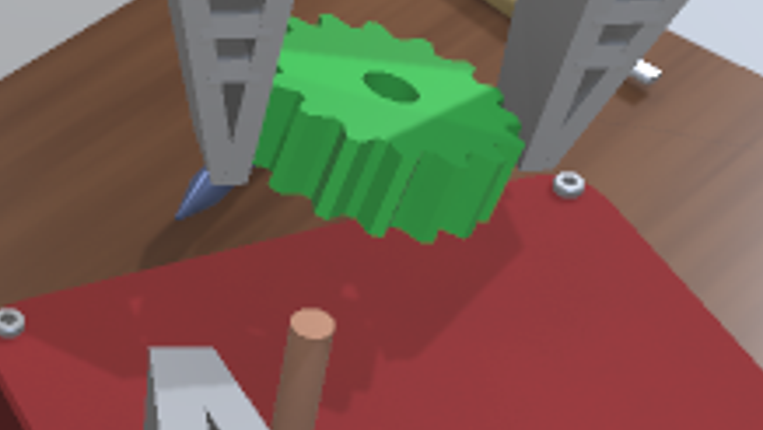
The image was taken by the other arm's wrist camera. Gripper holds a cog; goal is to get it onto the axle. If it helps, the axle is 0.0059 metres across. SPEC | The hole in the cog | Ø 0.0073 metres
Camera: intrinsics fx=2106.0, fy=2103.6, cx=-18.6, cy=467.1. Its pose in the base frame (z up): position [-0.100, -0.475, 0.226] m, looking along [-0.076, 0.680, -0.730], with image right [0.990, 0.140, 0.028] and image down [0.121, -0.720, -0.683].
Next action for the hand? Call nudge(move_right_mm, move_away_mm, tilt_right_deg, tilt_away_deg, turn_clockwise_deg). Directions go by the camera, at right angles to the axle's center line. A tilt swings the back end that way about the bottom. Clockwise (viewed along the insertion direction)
nudge(-1.8, 0.3, -11, -11, 0)

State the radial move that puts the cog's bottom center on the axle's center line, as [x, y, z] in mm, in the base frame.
[-1.8, 0.4, 0.0]

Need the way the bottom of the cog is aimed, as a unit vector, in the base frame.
[-0.21, -0.17, -0.96]

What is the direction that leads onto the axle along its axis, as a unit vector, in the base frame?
[0.00, 0.00, -1.00]

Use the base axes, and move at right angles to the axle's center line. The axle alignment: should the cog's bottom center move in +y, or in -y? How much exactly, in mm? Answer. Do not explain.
+y, 0.4 mm

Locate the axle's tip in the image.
[312, 323]

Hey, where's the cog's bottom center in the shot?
[359, 161]

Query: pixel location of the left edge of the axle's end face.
[290, 319]

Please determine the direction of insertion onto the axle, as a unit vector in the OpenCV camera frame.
[-0.03, 0.68, 0.73]

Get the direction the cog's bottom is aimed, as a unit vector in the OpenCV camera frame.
[-0.25, 0.76, 0.60]

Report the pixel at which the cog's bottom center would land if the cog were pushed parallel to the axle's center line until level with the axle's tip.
[325, 327]
